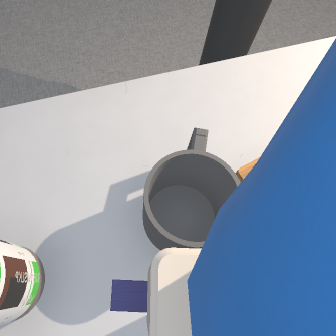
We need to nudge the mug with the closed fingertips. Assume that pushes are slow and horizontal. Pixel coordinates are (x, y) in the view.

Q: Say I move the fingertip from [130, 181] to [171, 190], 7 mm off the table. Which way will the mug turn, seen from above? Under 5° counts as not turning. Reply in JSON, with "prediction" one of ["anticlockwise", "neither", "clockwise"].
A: {"prediction": "clockwise"}
